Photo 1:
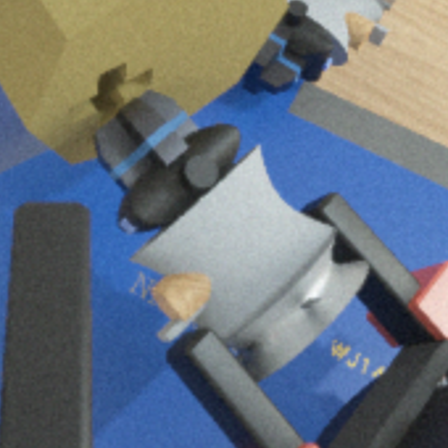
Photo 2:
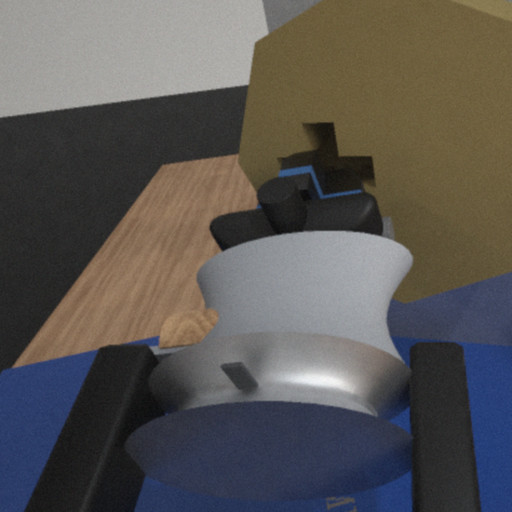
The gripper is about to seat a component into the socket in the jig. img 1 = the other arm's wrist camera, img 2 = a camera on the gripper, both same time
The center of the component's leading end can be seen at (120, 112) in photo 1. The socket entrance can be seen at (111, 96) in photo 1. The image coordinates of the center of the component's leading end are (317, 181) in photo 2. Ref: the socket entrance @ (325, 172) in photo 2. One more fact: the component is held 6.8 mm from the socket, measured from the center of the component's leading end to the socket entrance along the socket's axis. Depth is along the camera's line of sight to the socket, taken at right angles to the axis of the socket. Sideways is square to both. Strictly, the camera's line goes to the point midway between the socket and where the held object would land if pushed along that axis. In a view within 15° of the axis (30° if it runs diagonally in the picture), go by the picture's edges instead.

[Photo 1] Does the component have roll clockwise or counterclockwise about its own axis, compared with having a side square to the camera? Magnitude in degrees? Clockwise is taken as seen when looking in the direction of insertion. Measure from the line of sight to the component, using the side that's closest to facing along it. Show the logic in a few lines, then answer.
Across its tip, its midline runs from (94, 134) to (146, 91)
Square to the camera, that would run from (93, 135) to (147, 89)
So it's rolled about 18° clockwise
Answer: clockwise, 18 degrees

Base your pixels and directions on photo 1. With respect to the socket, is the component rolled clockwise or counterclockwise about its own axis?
counterclockwise

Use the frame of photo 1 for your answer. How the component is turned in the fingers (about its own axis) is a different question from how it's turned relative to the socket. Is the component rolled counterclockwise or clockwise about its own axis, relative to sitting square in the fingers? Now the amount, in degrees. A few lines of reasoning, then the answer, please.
Across its tip, its midline runs from (94, 134) to (146, 91)
Square in the fingers, that would run from (95, 132) to (144, 93)
So it's rolled about 11° counterclockwise
Answer: counterclockwise, 11 degrees

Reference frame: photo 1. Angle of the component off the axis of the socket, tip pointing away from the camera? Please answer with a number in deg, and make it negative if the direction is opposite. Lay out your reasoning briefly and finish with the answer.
If it were straight, the component would be seen about 64° from end-on
It's seen about 85° from end-on
Its back end leans 85 - 64 = 21° away from the camera, so its tip points toward the camera
Answer: -21

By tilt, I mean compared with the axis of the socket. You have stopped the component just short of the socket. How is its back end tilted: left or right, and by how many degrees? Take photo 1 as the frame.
Right, 6°

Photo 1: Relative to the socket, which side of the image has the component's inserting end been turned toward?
Left
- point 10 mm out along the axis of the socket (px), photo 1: (126, 118)
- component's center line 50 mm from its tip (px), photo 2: (296, 312)
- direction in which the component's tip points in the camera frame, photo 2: [0.00, -0.69, 0.72]
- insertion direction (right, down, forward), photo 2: [0.26, -0.45, 0.86]
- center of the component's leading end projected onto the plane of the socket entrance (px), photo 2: (325, 173)
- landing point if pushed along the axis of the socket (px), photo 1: (110, 97)
